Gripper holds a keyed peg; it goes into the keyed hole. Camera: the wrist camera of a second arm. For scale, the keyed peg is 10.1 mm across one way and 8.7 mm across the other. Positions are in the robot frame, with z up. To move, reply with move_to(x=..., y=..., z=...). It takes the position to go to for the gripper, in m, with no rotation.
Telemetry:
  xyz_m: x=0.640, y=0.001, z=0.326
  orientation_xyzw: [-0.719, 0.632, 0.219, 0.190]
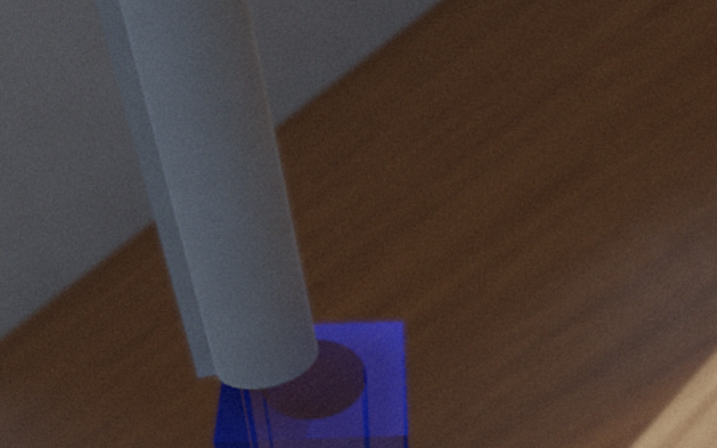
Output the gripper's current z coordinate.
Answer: 0.326 m
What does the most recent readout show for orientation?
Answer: [-0.719, 0.632, 0.219, 0.190]
